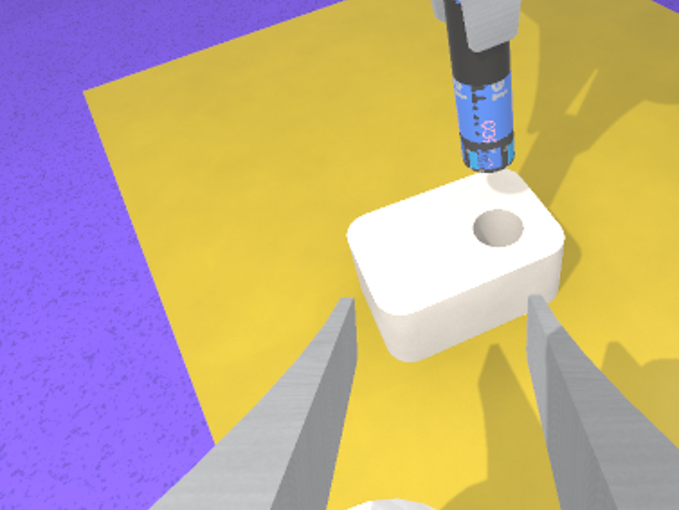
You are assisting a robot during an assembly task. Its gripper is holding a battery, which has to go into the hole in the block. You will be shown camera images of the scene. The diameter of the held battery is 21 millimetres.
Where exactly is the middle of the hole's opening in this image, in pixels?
(498, 227)
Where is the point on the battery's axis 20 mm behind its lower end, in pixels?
(485, 115)
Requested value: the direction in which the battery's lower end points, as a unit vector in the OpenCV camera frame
[0.11, 0.73, 0.68]
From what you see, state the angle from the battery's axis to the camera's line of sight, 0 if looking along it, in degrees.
51 deg
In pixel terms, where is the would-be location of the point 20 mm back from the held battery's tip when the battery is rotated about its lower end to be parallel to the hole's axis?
(487, 117)
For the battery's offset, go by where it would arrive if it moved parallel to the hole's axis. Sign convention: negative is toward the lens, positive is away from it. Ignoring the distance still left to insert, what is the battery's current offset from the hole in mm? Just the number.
11.4
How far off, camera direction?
11.4 mm too far from the camera.
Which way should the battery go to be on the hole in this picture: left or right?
right
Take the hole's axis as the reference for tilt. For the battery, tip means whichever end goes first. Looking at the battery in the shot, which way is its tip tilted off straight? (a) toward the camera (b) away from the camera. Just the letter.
a
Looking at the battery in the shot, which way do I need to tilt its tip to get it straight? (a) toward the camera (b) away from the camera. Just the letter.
b
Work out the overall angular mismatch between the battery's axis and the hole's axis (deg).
4 deg
